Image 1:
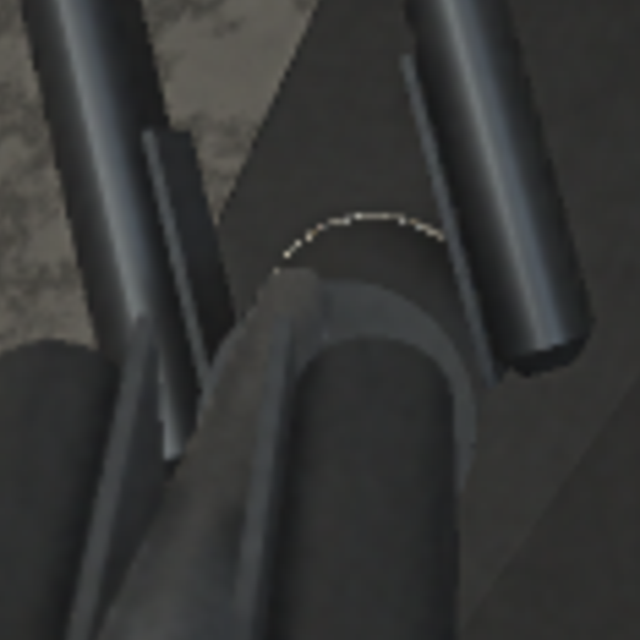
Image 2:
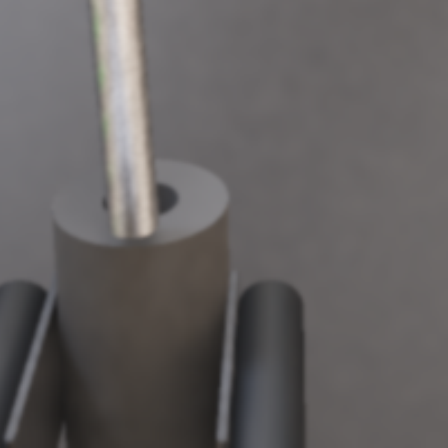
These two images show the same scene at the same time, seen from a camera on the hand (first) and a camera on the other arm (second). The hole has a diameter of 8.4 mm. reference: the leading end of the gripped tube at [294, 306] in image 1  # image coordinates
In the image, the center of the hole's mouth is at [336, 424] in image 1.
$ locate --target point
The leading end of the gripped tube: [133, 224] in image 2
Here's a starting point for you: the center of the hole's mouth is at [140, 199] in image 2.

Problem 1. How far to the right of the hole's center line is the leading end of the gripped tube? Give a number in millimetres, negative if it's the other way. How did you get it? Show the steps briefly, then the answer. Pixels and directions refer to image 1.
Tip at [294, 306], hole at [336, 424]
Gap along the axis ≈ 2.0 mm
Pushed straight in, it lands at [297, 301]
Its miss has a component of 40.7 px to the left
Scale that way ≈ 14.37 px/mm
Offset = 40.7 / 14.37 = 2.8 mm
Answer: -2.8
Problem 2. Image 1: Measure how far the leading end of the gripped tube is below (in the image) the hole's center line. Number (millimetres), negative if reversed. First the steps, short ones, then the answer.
Tip at [294, 306], hole at [336, 424]
Gap along the axis ≈ 2.0 mm
Pushed straight in, it lands at [297, 301]
Its miss has a component of 123.7 px toward the top of the picture
Scale that way ≈ 15.02 px/mm
Offset = 123.7 / 15.02 = 8.2 mm
Answer: -8.2
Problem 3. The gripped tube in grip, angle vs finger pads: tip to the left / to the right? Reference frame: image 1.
Left
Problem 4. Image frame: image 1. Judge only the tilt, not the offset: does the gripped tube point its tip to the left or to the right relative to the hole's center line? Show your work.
Tip at [294, 306]
50 mm back along its center line: [232, 471]
If it were straight, that would be at [188, 478]
The difference has a component of 42.9 px to the right
At about 19.6 px/mm, that's 42.9 / 19.6 = 2.2 mm
Its rear end leans asin(2.2 / 50) = 3° that way, so its tip points to the left
Answer: Left
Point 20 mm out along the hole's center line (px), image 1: [307, 495]
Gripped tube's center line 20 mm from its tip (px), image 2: [117, 41]
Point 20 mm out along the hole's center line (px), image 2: [134, 29]
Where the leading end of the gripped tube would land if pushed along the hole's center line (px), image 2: [134, 242]
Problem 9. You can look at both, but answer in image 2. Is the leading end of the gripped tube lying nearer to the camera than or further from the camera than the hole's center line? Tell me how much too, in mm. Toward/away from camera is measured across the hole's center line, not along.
Nearer, 8.7 mm
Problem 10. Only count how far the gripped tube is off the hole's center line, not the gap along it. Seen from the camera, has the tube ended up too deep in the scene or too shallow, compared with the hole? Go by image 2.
Too shallow
